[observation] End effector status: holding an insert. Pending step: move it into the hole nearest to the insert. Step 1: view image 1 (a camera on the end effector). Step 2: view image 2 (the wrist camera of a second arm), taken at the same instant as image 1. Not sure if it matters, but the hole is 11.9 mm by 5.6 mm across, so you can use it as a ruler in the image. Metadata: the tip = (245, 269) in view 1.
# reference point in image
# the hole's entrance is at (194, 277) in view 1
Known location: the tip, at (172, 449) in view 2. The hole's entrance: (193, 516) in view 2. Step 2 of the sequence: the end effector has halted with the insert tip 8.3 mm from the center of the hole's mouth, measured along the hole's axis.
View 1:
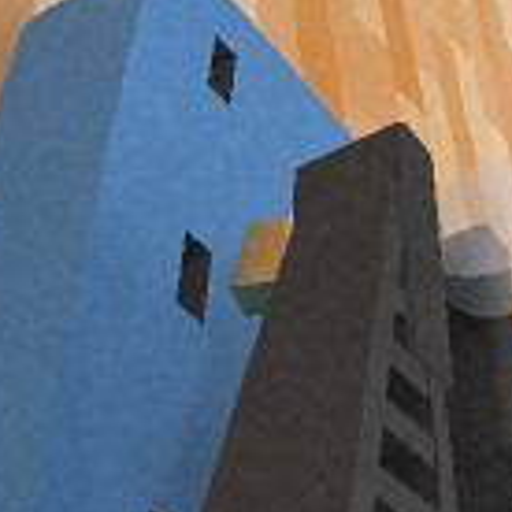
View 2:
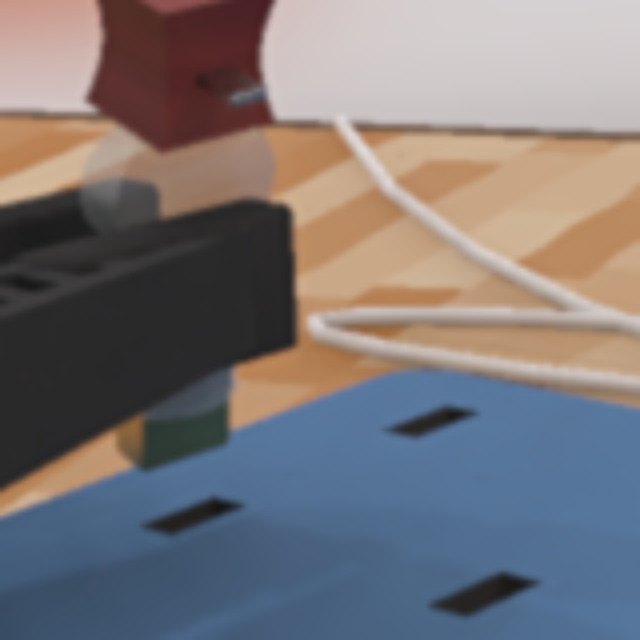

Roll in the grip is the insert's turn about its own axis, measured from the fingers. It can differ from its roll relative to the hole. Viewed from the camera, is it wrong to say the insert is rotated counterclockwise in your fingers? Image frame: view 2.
Yes
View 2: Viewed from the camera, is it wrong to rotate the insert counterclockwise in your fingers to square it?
No
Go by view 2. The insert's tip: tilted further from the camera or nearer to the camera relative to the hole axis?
Further
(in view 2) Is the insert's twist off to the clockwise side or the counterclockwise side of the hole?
clockwise
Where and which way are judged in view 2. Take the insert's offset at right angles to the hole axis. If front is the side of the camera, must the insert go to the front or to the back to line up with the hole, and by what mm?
To the back, 1.5 mm.
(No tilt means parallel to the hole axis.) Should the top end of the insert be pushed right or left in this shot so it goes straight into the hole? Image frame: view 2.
Left.
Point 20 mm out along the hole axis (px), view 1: (325, 222)
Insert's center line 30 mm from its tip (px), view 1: (485, 237)
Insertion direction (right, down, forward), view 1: [-0.85, 0.33, 0.41]
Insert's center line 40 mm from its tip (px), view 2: (180, 96)
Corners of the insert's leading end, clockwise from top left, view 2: (118, 452), (200, 425), (225, 445), (143, 472)
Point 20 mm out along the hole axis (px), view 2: (177, 338)
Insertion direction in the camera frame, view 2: [0.07, 0.87, 0.48]
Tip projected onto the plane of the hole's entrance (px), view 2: (179, 521)
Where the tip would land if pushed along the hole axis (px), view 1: (192, 291)
